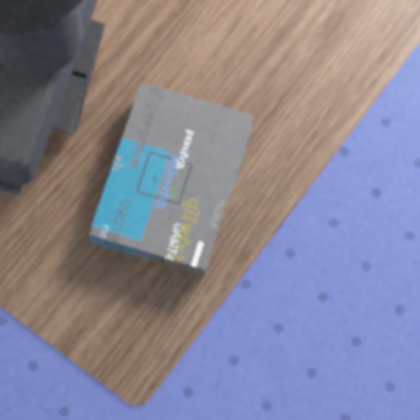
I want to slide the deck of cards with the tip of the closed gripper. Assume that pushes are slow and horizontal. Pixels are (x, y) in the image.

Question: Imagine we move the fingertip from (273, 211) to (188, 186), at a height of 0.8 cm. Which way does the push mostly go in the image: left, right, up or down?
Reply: left

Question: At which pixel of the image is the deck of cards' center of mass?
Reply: (172, 178)

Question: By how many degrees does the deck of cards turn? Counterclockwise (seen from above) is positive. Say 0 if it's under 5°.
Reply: 0
